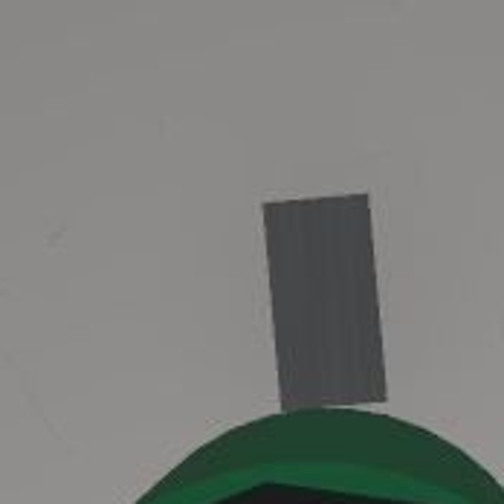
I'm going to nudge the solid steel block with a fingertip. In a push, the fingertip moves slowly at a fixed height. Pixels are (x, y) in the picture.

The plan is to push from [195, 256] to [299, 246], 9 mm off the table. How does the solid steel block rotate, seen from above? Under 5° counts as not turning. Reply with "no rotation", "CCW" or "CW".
CW
